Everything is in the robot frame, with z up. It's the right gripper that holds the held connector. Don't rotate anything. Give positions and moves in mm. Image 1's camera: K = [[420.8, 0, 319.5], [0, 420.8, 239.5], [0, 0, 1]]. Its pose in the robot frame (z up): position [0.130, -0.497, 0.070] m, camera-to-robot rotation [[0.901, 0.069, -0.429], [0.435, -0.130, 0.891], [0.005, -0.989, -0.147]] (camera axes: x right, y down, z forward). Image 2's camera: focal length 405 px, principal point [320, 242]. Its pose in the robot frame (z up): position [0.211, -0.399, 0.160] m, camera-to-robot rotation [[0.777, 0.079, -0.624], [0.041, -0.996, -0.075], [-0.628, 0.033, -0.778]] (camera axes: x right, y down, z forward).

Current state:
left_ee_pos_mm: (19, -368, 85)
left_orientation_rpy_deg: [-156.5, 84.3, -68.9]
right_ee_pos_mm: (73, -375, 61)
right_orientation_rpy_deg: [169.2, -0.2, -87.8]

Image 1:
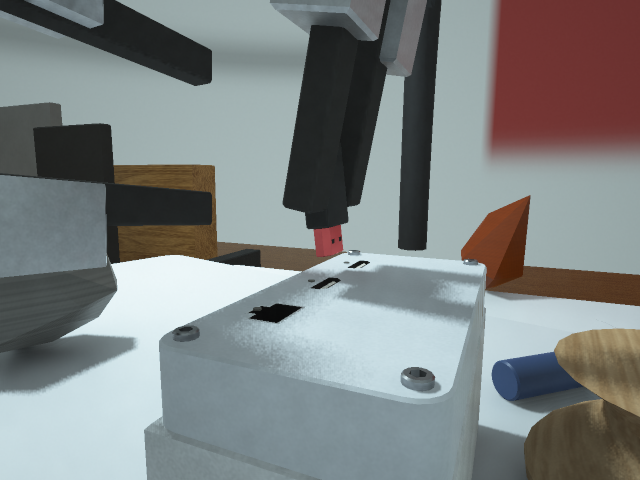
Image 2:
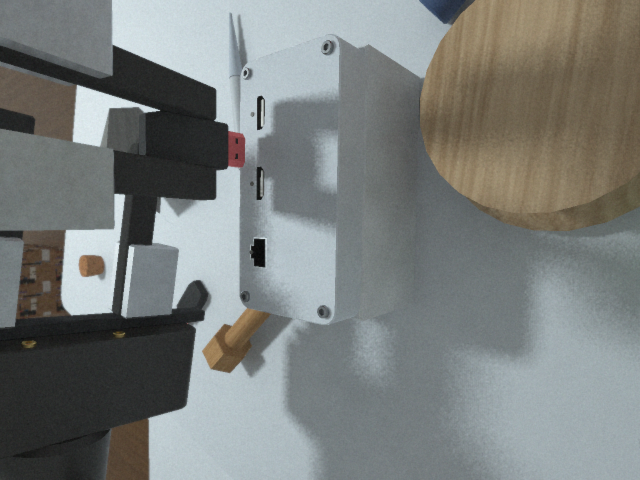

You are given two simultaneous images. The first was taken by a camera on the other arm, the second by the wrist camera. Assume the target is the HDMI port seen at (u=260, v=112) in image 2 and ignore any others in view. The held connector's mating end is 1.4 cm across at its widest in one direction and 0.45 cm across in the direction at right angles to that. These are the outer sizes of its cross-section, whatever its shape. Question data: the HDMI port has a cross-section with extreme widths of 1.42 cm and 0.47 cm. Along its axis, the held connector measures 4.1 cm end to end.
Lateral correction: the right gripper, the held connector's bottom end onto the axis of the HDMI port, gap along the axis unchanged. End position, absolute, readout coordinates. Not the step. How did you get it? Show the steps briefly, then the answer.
Now at (73, -375, 61)
Move by (4, 17, 0)
x: 73 + 4 = 77
y: -375 + 17 = -358
z: 61 + 0 = 61
Answer: (77, -358, 61)

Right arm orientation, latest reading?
[169.2, -0.2, -87.8]
